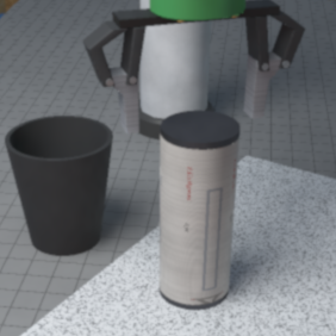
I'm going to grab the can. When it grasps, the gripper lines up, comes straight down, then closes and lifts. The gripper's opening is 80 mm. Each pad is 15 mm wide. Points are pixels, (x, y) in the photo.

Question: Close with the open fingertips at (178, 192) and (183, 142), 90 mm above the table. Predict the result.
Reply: A finger hits the can on the way in.
